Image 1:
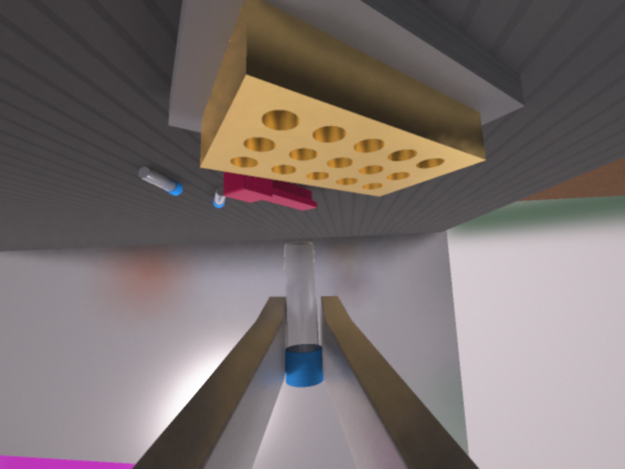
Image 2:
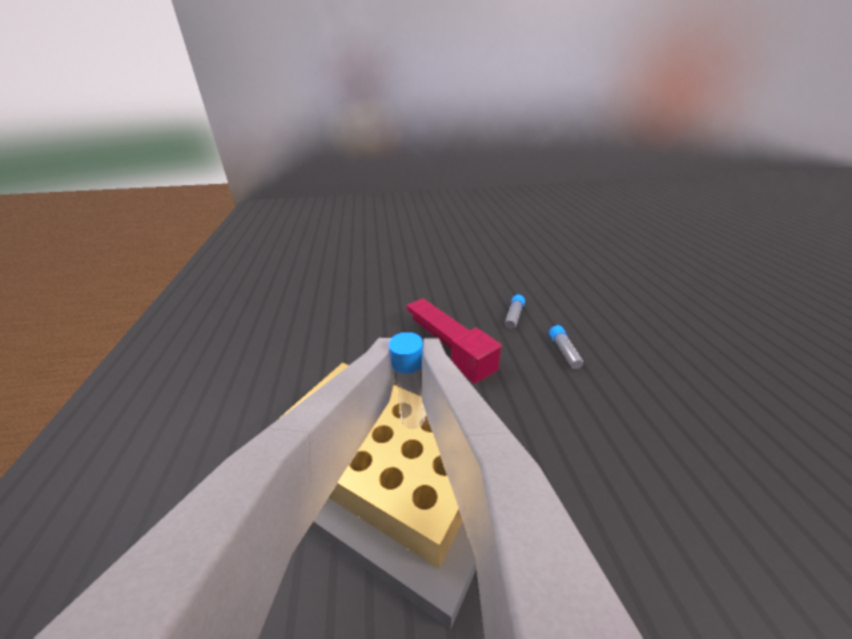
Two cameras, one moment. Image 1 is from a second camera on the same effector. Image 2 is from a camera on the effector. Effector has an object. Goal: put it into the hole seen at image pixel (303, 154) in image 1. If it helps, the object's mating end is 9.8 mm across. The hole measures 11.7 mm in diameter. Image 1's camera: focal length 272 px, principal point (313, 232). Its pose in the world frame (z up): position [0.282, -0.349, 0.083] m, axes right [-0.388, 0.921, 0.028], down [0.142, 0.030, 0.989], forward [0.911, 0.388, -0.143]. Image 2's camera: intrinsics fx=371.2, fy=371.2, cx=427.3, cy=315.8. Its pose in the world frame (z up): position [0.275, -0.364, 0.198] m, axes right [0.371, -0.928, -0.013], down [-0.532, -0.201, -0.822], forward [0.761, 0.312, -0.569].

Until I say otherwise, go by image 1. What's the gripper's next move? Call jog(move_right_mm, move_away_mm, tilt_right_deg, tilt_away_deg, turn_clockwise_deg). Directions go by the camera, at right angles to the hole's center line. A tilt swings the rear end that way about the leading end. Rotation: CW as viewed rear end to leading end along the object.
jog(2.5, 12.5, -1, 2, 0)
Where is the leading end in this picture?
(298, 243)
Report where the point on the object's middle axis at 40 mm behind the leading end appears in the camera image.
(304, 371)
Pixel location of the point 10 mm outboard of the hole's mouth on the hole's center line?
(304, 178)
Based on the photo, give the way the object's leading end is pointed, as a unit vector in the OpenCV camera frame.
[-0.05, -0.98, 0.17]
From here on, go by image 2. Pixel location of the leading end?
(413, 420)
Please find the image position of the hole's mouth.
(412, 448)
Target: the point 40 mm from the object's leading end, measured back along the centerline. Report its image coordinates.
(406, 348)
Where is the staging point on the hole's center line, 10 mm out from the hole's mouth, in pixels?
(411, 436)
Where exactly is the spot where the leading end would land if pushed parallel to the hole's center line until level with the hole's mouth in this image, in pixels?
(415, 471)
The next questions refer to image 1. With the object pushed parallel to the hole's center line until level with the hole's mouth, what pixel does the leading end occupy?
(296, 139)
